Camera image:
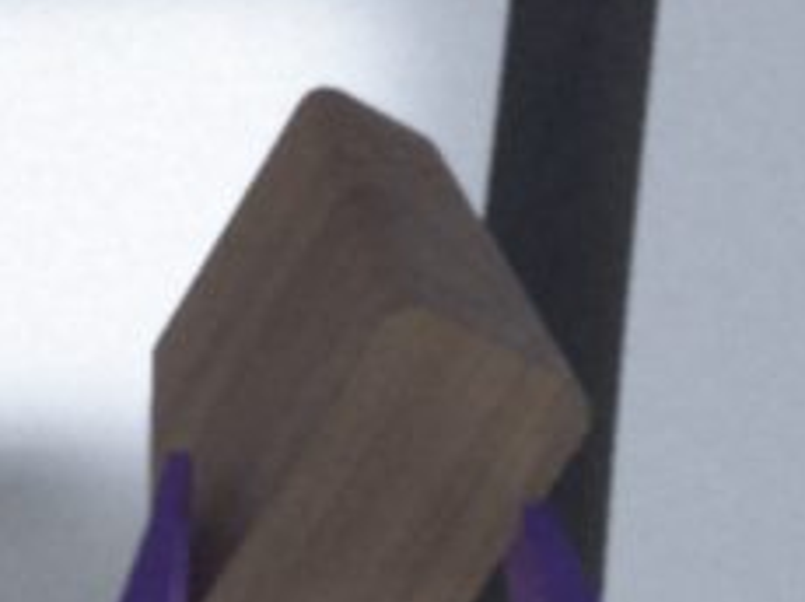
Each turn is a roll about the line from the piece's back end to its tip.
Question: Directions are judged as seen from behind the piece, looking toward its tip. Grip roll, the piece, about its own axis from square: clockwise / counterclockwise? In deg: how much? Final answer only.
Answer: clockwise, 30°
